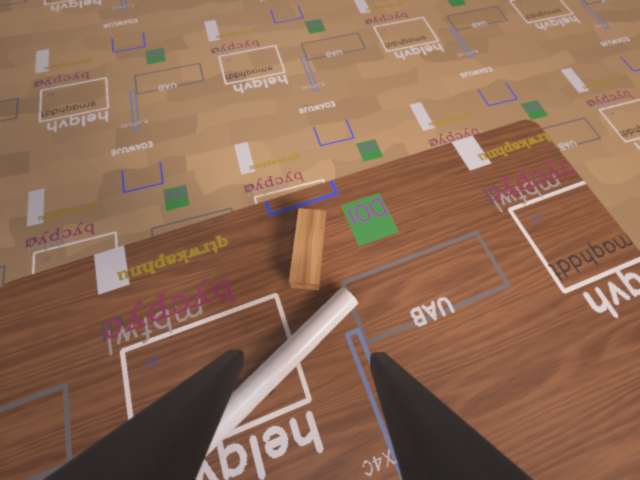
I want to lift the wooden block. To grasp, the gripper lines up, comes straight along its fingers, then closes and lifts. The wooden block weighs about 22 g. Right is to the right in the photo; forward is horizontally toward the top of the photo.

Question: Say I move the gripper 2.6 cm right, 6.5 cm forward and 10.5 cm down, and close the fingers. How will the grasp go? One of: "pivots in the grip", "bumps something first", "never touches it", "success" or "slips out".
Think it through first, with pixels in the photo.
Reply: Open fingertips: (310, 270) and (372, 271)
Their height above the table: 0.7 cm
Way in: a finger hits the wooden block at (307, 280).
Answer: bumps something first

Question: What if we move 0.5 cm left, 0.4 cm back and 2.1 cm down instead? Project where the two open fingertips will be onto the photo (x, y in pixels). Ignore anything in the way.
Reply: (242, 365) and (351, 367)

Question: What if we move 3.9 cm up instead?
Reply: (212, 364) and (394, 368)
